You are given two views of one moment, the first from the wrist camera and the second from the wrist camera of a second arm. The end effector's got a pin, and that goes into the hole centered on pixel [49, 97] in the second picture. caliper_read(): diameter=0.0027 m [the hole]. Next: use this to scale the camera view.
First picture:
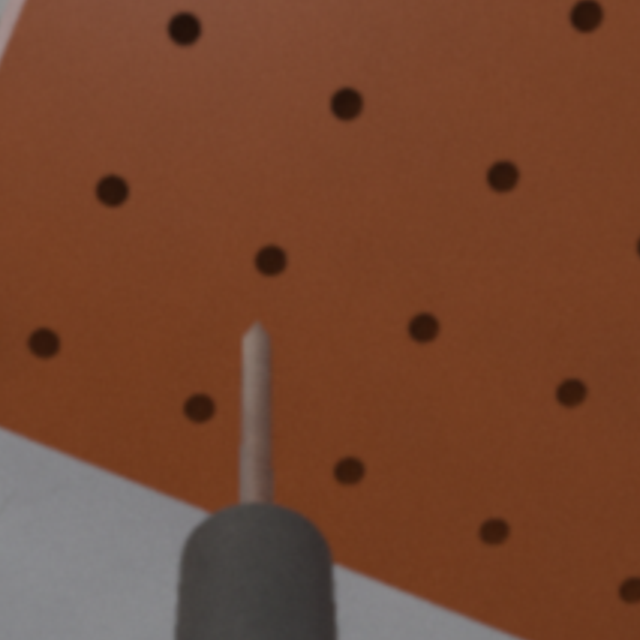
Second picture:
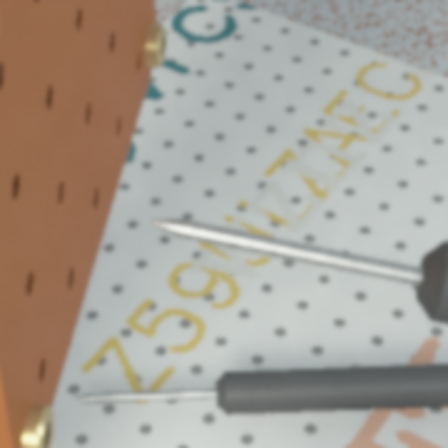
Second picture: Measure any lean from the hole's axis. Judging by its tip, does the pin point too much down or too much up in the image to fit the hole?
up

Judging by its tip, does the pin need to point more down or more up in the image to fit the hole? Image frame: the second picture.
down

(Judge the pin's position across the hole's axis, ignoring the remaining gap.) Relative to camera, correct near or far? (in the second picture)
Near

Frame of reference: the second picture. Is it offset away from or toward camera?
Away

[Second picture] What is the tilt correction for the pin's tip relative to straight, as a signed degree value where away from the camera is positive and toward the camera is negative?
+7°

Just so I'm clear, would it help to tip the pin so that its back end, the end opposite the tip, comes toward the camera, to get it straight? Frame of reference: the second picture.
Yes

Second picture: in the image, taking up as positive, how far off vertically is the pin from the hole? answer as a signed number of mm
-12 mm

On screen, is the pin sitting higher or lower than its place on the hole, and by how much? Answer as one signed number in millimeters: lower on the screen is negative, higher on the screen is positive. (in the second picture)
-12 mm

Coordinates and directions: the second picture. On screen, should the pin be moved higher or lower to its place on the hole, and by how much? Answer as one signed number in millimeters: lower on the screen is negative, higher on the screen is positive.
+12 mm
